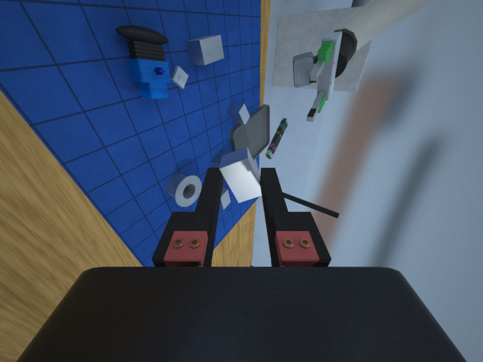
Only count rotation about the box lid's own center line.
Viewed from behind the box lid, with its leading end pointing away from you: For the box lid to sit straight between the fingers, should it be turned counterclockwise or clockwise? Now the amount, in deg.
Clockwise, 23°

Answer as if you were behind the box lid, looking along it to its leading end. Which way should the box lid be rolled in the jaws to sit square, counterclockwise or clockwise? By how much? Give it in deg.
Clockwise, 23°
